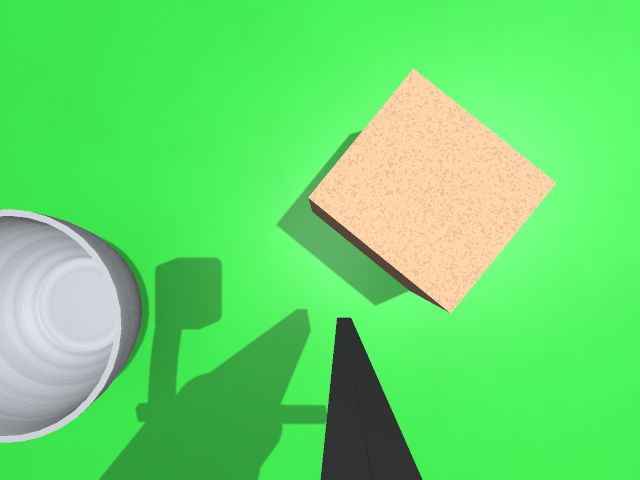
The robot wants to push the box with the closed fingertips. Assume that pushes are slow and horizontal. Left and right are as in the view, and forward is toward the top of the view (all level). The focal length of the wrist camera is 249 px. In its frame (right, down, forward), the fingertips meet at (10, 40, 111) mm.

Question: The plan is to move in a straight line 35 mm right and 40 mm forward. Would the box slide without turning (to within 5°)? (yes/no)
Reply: no

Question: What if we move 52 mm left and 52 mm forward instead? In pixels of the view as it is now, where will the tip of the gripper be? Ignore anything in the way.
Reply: (227, 212)

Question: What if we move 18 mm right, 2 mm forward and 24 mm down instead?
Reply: (373, 310)
